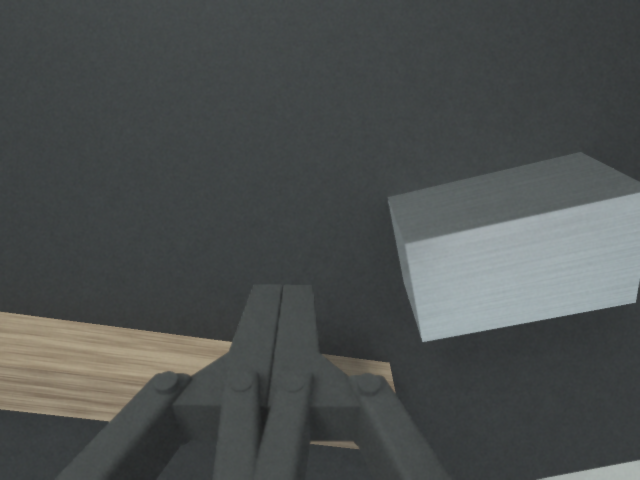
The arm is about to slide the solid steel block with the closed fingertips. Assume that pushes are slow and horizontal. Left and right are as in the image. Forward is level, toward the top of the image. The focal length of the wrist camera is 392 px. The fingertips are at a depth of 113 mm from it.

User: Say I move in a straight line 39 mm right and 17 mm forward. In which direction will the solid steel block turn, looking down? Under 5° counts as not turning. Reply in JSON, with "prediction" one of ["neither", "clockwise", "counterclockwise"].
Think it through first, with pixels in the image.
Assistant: The push goes from (283, 300) to (427, 249).
In the image, it goes mostly right.
The center of mass is at (502, 246). Projected to the push's height, it's at (509, 255).
The push's line passes above the center of mass.
Pushing right, above the center of mass, turns it clockwise.
Answer: {"prediction": "clockwise"}
